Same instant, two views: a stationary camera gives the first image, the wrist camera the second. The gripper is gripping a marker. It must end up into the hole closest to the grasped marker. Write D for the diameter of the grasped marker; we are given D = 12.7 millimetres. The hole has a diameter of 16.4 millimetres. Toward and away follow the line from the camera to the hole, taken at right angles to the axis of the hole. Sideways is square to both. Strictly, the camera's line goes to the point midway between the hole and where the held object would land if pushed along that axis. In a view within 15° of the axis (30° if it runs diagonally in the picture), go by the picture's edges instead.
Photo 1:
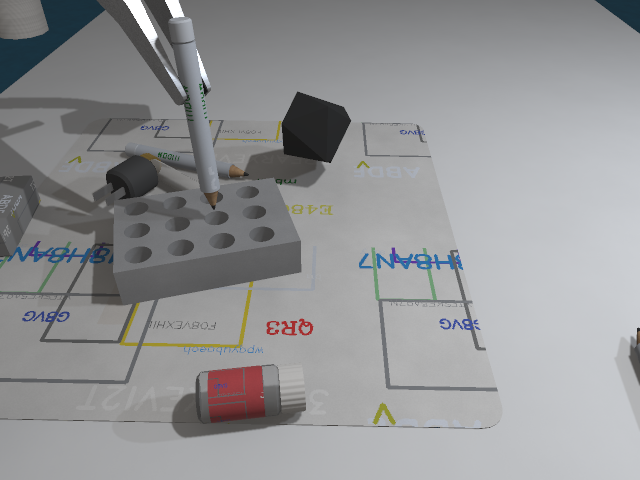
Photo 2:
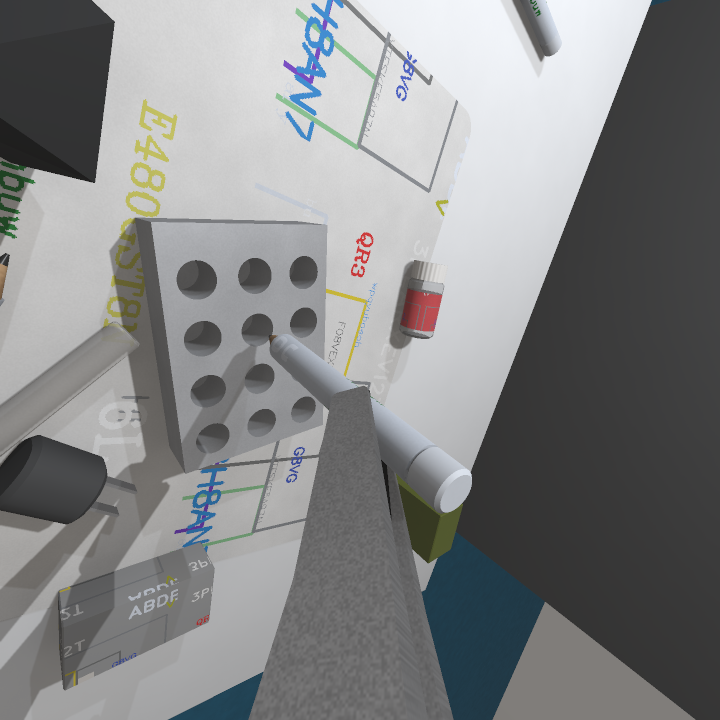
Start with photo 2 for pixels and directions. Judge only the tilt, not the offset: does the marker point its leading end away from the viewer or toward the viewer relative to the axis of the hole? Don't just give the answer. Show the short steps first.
Leading end at (269, 336)
50 mm back along its center line: (320, 379)
If it were straight, that would be at (331, 372)
The difference has a component of 5.9 px toward the viewer
At about 1.98 px/mm, that's 5.9 / 1.98 = 3.0 mm
Its rear end leans asin(3.0 / 50) = 3° that way, so its leading end points away from the viewer
=> Away
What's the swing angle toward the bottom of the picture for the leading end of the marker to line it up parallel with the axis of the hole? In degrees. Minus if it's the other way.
5
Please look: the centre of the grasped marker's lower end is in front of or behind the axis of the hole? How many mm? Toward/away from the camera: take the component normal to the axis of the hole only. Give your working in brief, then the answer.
Photo 2: leading end at (269, 336), hole at (257, 330)
Photo 1: leading end at (214, 209), hole at (216, 218)
Let g be the gap along the axis, d the offset away from photo 2's camera, and s the offset downward in photo 2
s ≈ -0.4 mm
In photo 2 it looks 6.1 mm out along the axis: 0.5 g + 0.86 d = 6.1
In photo 1 it looks 5.9 mm out along the axis: 0.82 g - 0.48 d + 0.32 s = 5.9
Solving: g = 8.6 mm, d = 2.1 mm
=> Behind, 2.1 mm
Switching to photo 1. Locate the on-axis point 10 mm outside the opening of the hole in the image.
(214, 205)
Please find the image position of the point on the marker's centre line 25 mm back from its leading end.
(207, 175)
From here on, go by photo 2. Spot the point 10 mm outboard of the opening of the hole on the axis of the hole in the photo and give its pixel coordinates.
(267, 335)
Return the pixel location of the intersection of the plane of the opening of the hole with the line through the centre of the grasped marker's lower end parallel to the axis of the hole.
(261, 331)
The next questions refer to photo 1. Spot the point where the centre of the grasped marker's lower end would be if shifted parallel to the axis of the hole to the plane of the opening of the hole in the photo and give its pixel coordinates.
(215, 219)
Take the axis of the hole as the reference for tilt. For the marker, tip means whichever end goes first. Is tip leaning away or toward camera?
toward
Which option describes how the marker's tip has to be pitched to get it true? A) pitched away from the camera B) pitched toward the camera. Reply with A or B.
A
